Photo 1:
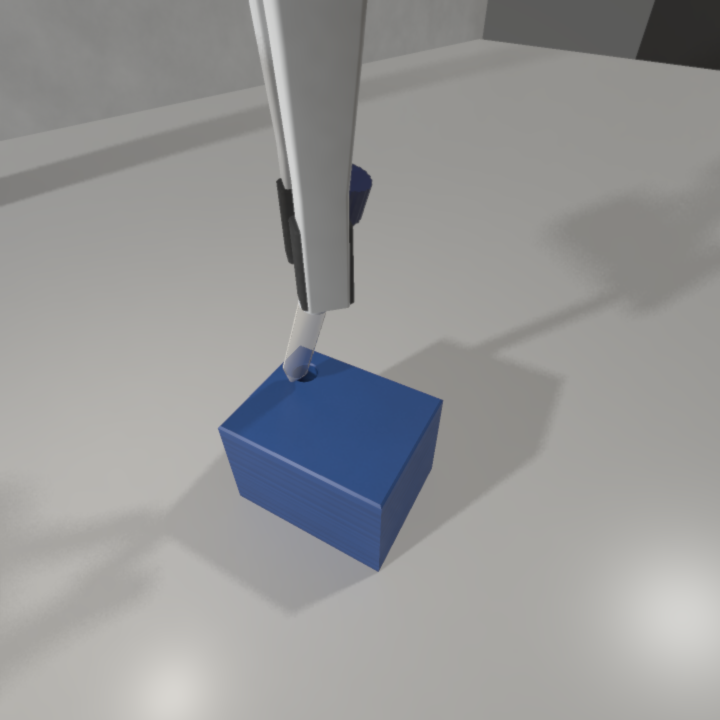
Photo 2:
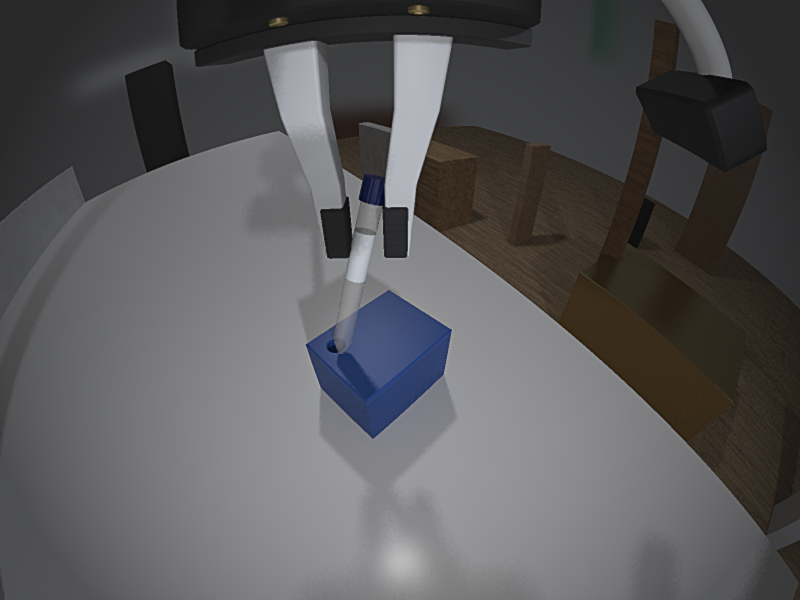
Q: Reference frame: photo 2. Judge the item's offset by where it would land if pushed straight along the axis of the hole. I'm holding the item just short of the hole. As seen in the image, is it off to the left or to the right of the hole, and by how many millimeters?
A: To the right, 1.3 mm
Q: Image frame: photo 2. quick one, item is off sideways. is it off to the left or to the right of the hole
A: to the right
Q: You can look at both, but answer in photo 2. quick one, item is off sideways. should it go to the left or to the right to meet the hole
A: to the left
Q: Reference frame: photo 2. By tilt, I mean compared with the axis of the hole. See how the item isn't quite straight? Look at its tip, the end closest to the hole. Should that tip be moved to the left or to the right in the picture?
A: Right
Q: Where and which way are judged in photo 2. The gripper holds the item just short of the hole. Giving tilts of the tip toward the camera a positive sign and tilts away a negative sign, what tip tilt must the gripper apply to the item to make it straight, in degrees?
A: -7.7°
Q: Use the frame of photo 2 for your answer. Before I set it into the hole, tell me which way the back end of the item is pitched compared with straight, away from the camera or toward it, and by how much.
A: Away from the camera by 7.7°
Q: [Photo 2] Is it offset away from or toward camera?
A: Toward
